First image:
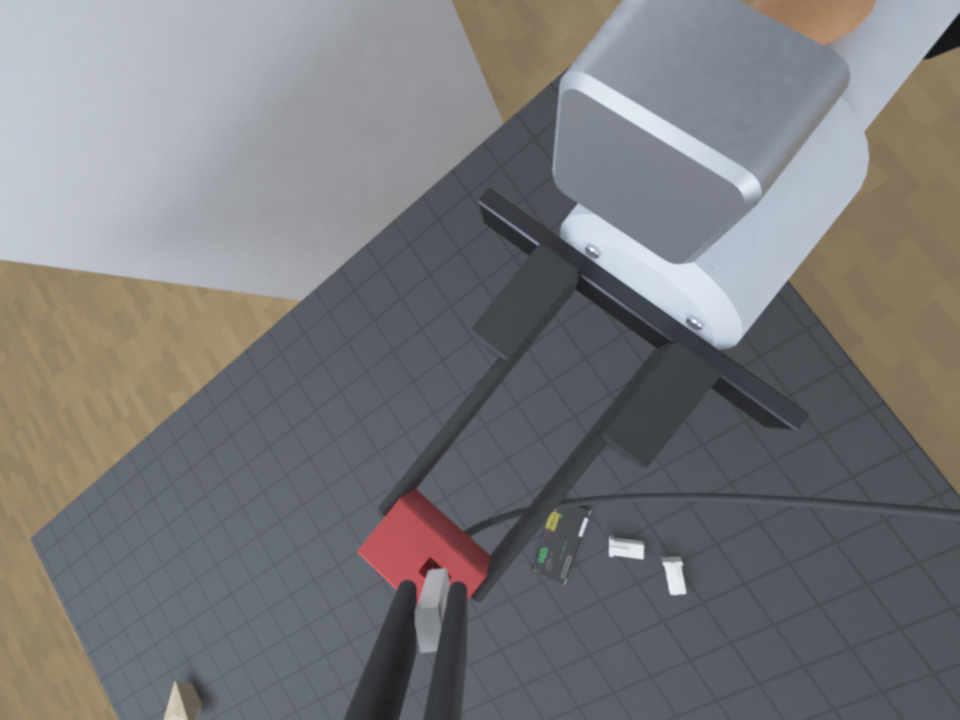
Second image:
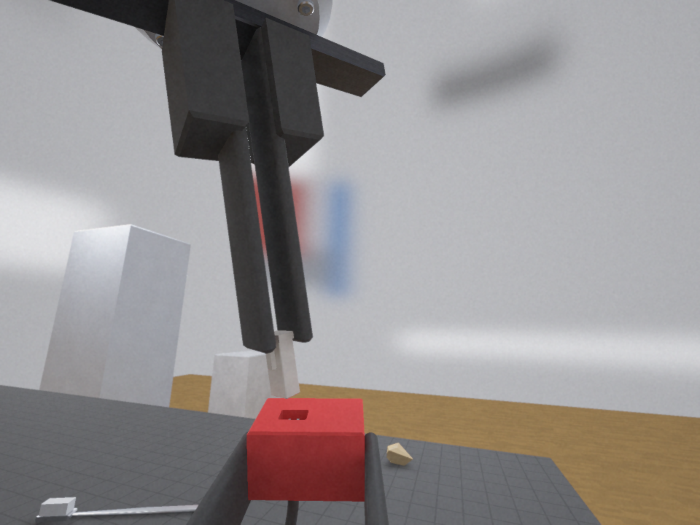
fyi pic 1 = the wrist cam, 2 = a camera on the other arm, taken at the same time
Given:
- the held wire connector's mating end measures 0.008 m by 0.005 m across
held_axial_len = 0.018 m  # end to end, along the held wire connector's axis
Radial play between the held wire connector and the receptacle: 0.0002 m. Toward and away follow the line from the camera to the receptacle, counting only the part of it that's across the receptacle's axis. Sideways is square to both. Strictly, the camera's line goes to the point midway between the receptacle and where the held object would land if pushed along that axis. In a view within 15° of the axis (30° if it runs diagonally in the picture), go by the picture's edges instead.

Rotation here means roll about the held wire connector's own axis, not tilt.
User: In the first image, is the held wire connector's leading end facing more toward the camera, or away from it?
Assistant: Away
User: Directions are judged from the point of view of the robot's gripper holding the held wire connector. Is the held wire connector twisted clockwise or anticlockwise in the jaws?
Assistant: Anticlockwise
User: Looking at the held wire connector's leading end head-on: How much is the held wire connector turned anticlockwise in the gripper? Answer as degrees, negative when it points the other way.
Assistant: -10.8
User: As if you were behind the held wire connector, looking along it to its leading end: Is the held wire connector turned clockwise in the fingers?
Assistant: No
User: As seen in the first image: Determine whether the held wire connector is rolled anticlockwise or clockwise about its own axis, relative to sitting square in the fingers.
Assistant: Anticlockwise
